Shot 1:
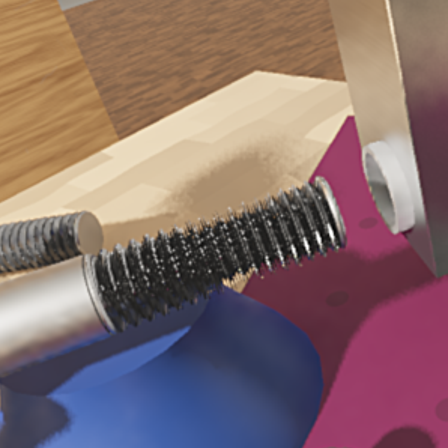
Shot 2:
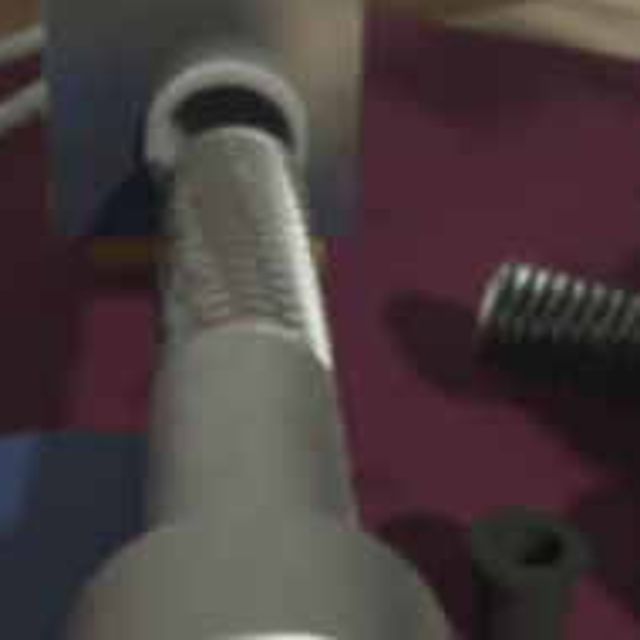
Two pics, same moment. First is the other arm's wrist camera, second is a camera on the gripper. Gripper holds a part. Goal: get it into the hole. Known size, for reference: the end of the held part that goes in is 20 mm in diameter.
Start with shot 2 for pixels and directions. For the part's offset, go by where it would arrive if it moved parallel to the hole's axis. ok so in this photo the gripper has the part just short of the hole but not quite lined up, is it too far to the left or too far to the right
too far to the right
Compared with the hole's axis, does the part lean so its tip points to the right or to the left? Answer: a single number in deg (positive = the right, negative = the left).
0
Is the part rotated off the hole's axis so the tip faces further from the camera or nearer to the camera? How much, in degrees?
0°
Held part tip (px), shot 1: (333, 211)
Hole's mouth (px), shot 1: (379, 190)
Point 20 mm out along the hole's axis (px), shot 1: (305, 216)
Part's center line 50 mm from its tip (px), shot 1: (127, 285)
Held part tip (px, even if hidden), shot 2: (233, 189)
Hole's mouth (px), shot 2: (226, 147)
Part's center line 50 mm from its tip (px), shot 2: (242, 378)
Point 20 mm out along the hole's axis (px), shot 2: (227, 203)
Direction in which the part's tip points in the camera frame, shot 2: [0.02, -0.36, 0.93]
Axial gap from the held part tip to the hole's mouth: 13.1 mm
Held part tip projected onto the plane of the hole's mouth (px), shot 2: (232, 153)
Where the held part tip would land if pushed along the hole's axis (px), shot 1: (381, 194)
